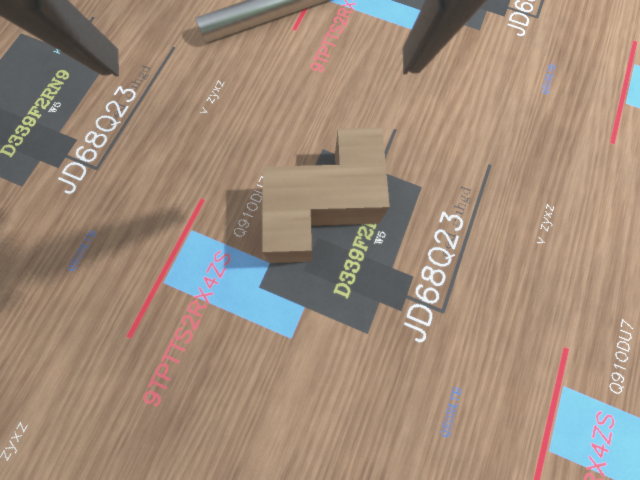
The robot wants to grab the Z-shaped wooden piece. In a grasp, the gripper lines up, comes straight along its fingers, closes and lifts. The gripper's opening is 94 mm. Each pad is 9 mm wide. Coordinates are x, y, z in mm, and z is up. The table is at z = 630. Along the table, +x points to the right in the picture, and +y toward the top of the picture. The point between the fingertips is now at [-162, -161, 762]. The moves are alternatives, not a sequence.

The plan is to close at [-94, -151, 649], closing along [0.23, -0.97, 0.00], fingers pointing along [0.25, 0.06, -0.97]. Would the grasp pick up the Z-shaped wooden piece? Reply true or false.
false

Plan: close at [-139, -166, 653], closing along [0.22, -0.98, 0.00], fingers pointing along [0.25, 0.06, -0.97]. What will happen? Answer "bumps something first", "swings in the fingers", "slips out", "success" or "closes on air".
success

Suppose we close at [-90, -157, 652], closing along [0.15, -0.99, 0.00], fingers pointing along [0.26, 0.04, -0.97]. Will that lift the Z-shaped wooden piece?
No

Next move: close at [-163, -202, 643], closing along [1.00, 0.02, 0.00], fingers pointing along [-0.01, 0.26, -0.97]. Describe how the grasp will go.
It's held firmly, and lifts cleanly.

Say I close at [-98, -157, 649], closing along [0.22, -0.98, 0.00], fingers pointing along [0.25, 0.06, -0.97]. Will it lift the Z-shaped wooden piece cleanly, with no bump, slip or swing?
No.

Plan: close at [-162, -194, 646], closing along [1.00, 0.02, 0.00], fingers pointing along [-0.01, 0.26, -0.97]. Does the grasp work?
Yes

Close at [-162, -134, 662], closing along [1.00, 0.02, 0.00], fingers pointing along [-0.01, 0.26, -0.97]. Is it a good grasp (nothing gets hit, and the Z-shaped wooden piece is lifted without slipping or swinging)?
No.

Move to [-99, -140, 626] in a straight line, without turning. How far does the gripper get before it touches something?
About 109 mm

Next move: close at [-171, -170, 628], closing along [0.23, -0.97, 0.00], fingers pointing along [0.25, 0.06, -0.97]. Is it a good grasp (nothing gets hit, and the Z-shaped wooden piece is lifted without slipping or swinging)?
No.
